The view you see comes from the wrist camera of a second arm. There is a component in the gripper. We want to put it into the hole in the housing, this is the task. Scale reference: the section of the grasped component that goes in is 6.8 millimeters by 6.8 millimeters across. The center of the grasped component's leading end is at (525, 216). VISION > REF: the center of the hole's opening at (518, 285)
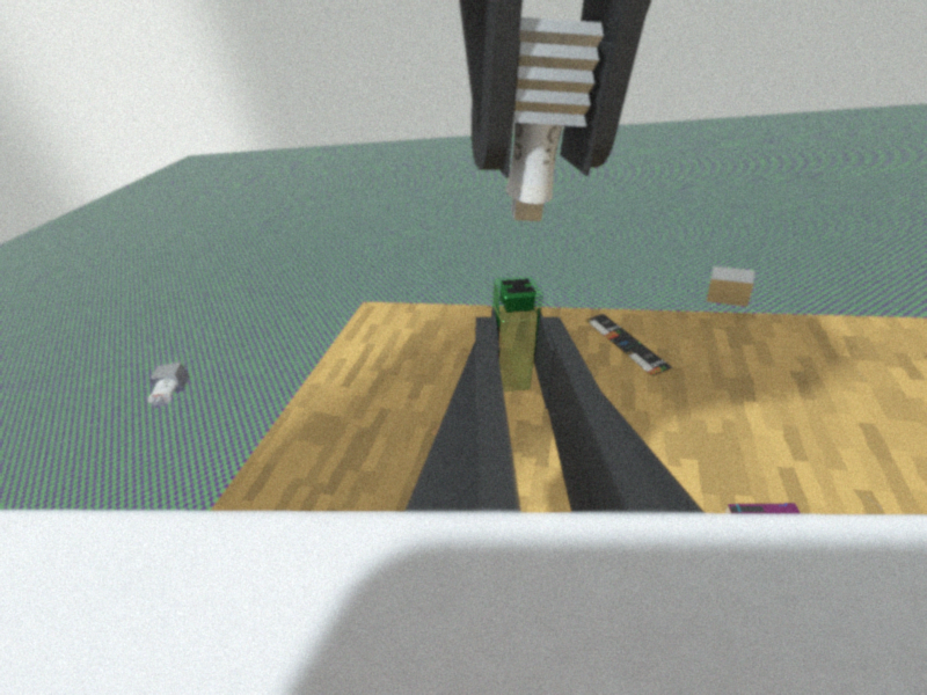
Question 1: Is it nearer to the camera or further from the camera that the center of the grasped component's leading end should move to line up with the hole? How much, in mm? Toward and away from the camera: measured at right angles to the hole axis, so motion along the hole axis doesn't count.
1.7 mm nearer
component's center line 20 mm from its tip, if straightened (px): (534, 130)
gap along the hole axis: 18.8 mm
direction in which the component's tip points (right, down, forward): [-0.06, 0.82, 0.57]
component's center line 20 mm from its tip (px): (537, 130)
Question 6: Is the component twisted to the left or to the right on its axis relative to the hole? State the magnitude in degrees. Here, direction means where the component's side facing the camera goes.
9° left
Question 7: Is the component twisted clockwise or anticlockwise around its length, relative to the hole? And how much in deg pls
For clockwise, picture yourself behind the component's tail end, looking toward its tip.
9° clockwise
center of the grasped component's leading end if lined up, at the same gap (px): (525, 218)
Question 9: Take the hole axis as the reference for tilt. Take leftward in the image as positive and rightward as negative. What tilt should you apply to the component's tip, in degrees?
-2°
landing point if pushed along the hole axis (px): (518, 283)
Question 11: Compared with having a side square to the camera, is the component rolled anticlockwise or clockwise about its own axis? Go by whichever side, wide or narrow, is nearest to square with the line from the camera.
anticlockwise
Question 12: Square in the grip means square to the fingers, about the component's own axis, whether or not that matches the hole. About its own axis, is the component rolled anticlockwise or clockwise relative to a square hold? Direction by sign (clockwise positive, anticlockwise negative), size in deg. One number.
9
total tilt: 2°
